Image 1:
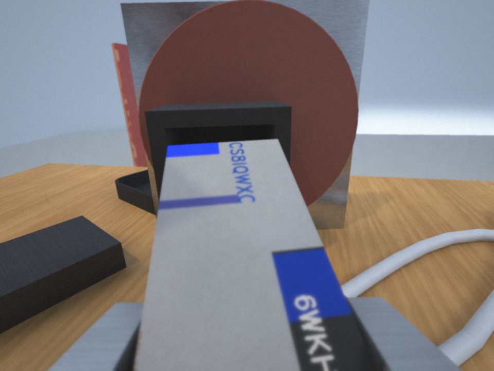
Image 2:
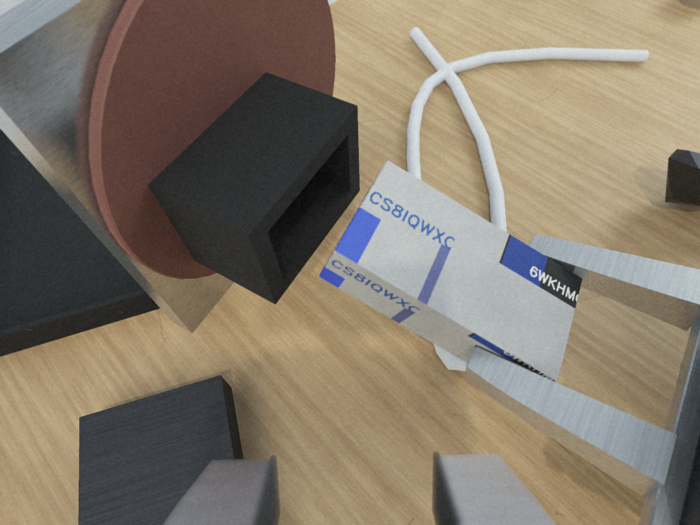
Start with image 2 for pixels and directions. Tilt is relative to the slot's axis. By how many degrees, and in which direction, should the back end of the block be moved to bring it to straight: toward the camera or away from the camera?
20°, toward the camera

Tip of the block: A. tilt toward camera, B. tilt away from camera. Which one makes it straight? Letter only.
B

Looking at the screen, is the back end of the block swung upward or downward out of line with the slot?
downward

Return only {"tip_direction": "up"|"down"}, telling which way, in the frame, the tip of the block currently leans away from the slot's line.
{"tip_direction": "up"}

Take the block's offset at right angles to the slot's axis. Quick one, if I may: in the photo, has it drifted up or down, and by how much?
Up, 2 mm

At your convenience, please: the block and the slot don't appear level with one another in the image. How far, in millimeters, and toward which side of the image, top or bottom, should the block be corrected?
Toward the bottom, 2 mm
